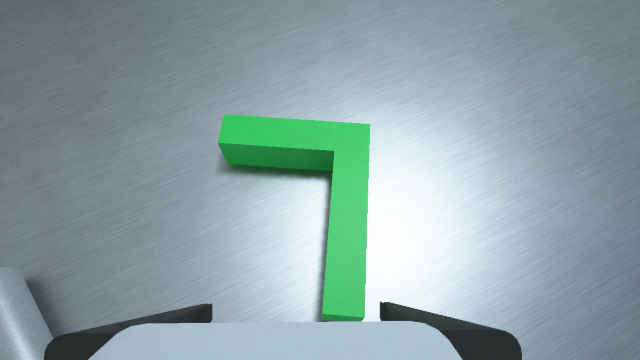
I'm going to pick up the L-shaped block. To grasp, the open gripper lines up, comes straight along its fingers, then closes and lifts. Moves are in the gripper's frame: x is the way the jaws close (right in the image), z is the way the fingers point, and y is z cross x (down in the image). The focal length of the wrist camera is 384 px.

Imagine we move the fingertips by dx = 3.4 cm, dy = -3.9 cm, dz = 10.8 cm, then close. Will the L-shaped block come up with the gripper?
Yes

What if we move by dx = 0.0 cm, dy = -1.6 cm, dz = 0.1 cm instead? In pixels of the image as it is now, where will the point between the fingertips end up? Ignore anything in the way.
(295, 269)

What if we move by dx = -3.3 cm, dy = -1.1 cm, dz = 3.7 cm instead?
(234, 258)

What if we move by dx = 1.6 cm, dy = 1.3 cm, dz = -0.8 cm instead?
(335, 349)

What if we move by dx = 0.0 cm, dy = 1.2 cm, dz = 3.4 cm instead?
(300, 305)
